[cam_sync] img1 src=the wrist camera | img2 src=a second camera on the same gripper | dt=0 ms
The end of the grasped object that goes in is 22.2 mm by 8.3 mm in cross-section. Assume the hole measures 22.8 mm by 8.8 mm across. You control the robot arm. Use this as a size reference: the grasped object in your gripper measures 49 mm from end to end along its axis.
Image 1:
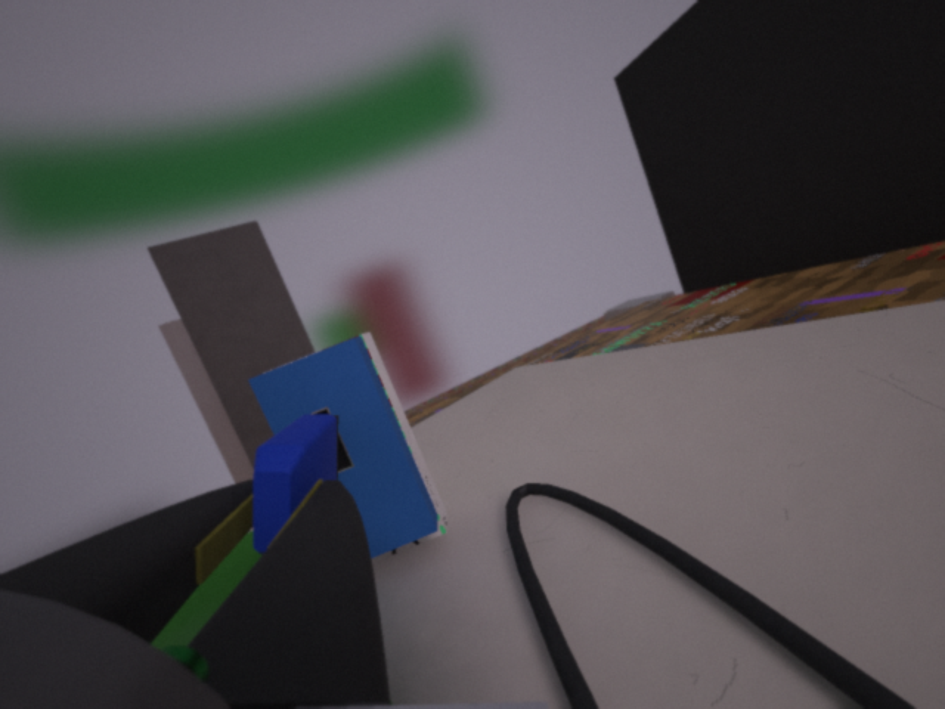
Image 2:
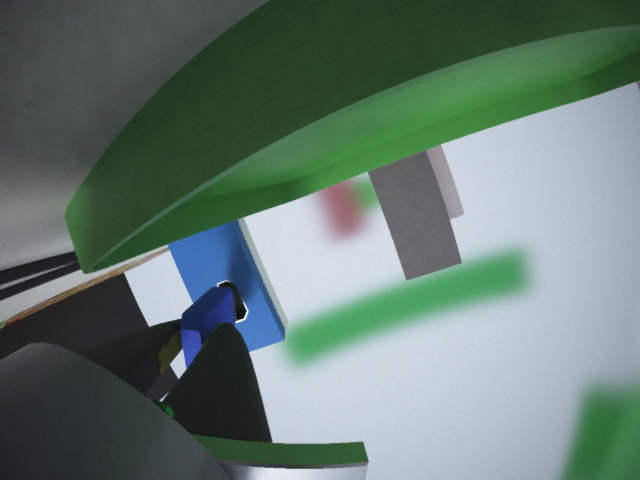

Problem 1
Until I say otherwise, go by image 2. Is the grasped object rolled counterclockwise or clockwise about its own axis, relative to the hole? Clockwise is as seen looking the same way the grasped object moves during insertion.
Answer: Clockwise
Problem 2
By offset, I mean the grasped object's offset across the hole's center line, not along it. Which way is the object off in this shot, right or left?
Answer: It's off to the left.
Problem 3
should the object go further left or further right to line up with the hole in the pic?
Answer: further right
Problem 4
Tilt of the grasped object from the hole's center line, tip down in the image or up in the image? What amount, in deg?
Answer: Up, 1°
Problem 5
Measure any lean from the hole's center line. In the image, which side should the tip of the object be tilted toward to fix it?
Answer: Left
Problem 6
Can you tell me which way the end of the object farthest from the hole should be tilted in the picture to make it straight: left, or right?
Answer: Right
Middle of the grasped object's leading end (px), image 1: (325, 446)
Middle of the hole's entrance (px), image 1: (328, 442)
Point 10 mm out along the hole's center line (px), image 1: (319, 451)
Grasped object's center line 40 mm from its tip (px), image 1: (285, 495)
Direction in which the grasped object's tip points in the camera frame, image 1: [-0.11, -0.07, 0.99]
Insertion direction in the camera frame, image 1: [-0.07, -0.10, 0.99]
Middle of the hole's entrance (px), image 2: (233, 300)
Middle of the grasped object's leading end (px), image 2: (228, 306)
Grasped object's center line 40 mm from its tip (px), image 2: (200, 341)
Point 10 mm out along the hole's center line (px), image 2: (229, 306)
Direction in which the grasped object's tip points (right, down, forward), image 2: [-0.02, -0.13, 0.99]
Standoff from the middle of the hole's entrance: 7.7 mm
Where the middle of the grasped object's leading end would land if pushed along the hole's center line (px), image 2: (231, 301)
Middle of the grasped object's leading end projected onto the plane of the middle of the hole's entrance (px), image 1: (331, 440)
